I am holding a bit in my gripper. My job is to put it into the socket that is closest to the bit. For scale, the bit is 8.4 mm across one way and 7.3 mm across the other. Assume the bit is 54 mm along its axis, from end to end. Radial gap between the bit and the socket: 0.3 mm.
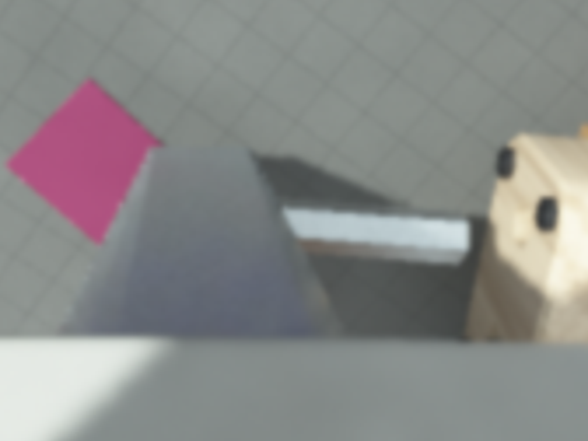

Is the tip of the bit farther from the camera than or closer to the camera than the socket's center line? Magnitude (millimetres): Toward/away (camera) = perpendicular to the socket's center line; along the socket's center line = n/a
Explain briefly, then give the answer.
Tip at [463, 238], socket at [522, 222]
Gap along the axis ≈ 9.2 mm
Pushed straight in, it lands at [519, 242]
Its miss has a component of 1.9 px farther from the camera
Scale that way ≈ 2.18 px/mm
Offset = 1.9 / 2.18 = 0.9 mm
So: Farther, 0.9 mm

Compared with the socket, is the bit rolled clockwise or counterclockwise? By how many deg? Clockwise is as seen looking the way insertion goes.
Unclear from this view: probably between 29 degrees clockwise and 3 degrees counterclockwise. I'd look again from closer, or from another side.

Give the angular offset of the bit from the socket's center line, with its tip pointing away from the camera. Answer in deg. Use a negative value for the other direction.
0

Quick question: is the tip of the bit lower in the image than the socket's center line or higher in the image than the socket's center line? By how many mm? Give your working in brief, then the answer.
Tip at [463, 238], socket at [522, 222]
Gap along the axis ≈ 9.2 mm
Pushed straight in, it lands at [519, 242]
Its miss has a component of 20.1 px down in the image
Scale that way ≈ 6.21 px/mm
Offset = 20.1 / 6.21 = 3.2 mm
So: Lower, 3.2 mm

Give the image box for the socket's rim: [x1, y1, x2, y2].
[513, 196, 532, 248]

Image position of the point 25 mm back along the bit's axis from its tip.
[309, 226]

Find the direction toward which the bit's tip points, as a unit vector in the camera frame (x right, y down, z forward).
[1.00, 0.08, 0.05]

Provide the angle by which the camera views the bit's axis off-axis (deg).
73 degrees

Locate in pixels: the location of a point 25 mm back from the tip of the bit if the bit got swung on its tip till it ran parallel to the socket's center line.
[309, 226]
